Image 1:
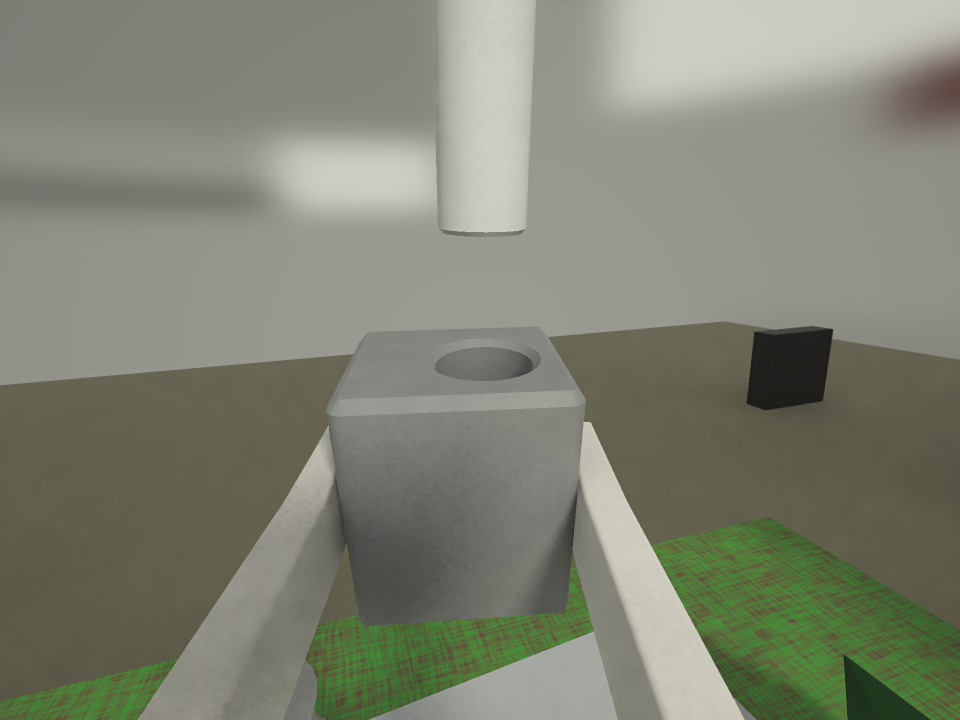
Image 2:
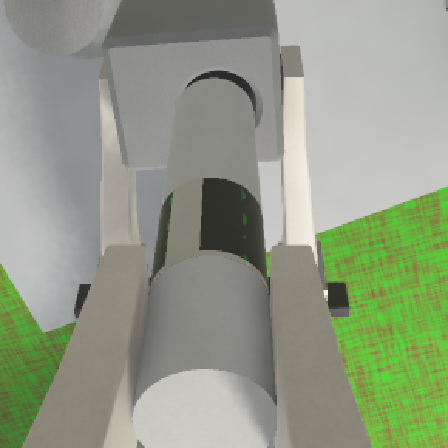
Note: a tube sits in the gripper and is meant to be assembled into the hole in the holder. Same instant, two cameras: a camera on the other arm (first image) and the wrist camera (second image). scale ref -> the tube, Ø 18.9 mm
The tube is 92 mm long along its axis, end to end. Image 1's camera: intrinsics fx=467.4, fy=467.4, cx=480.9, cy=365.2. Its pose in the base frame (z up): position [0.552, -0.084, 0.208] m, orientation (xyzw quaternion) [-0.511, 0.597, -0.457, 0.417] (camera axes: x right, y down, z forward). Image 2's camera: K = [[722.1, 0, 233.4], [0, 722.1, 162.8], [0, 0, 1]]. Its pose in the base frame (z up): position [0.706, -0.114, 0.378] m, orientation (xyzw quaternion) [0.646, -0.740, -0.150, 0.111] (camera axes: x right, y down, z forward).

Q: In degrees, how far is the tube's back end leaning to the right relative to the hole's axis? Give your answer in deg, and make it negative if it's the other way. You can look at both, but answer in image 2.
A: 1
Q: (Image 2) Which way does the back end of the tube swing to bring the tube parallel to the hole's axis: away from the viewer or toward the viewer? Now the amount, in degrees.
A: Away, 1°
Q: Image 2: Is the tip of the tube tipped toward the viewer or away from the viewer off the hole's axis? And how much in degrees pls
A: Away, 1°
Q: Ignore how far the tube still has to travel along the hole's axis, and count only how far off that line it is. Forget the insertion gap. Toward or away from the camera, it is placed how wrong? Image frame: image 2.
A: Too much toward the camera
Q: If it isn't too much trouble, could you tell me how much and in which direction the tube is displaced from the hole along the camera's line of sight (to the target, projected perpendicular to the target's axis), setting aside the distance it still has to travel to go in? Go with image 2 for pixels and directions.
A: 11 mm toward the camera
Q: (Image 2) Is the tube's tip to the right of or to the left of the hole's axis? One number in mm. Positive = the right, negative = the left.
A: -1
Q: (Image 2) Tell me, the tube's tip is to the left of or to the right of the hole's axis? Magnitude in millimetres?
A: Left, 1 mm
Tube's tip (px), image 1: (481, 232)
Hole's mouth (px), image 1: (484, 357)
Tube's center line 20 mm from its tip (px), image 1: (482, 128)
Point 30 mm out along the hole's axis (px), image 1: (483, 210)
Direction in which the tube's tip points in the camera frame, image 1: [-0.01, 0.93, 0.37]
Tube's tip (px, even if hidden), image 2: (214, 113)
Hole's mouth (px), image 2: (218, 108)
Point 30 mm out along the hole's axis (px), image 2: (215, 163)
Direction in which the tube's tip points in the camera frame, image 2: [-0.01, -0.50, 0.87]
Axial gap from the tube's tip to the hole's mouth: 25 mm
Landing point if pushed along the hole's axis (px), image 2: (217, 71)
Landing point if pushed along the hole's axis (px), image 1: (482, 340)
